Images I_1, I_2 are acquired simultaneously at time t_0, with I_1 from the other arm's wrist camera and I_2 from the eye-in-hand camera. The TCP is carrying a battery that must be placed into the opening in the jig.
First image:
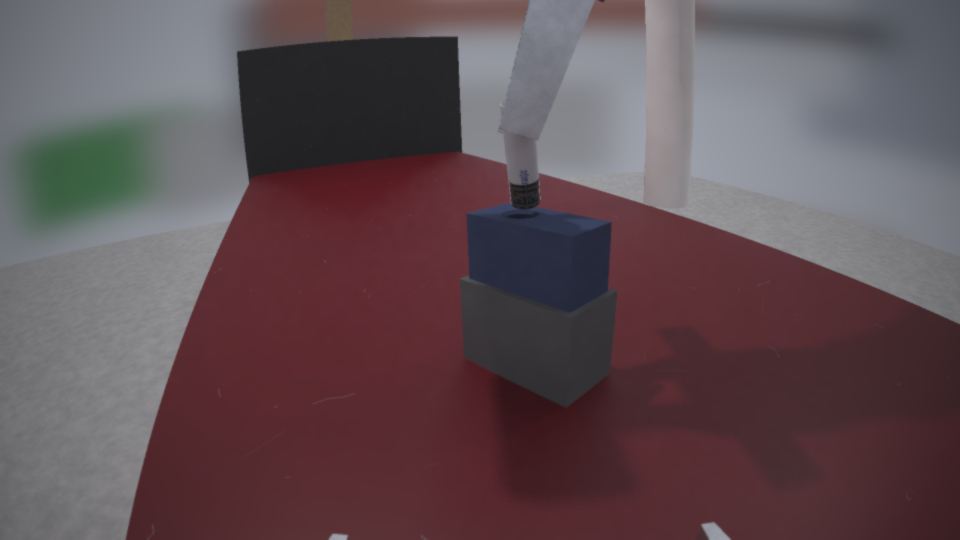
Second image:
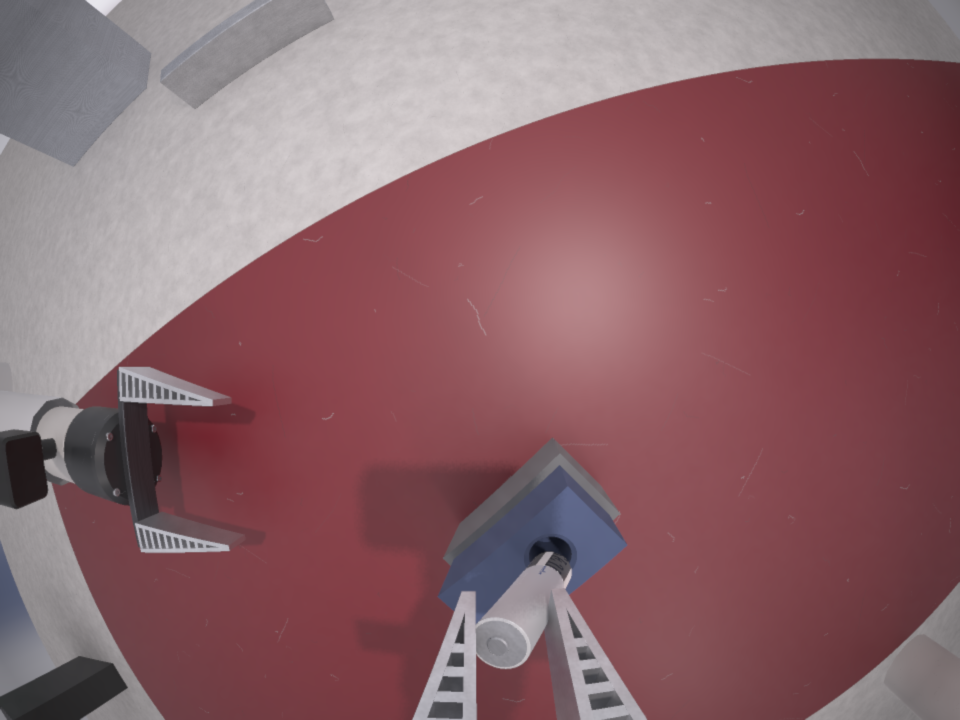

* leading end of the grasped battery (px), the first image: [525, 202]
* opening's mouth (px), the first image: [520, 214]
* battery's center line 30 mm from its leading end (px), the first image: [520, 144]
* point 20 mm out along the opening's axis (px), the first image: [520, 172]
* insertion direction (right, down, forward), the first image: [0.03, 0.94, 0.35]
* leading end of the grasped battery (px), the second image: [550, 571]
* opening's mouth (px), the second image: [550, 557]
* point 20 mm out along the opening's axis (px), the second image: [553, 585]
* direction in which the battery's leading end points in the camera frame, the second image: [0.40, 0.13, 0.91]
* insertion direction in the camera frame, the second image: [0.13, 0.04, 0.99]
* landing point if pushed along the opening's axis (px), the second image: [549, 564]
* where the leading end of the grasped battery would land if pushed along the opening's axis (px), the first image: [525, 214]
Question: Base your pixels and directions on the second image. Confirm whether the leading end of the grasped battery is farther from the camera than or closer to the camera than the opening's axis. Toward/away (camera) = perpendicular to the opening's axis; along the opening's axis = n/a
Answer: farther
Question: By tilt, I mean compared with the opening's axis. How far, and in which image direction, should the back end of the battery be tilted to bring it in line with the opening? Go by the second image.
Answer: 15° to the right
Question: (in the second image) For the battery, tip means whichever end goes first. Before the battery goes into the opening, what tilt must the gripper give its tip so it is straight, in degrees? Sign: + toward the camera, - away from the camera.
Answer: +8°
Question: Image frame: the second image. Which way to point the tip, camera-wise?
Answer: Toward the camera.
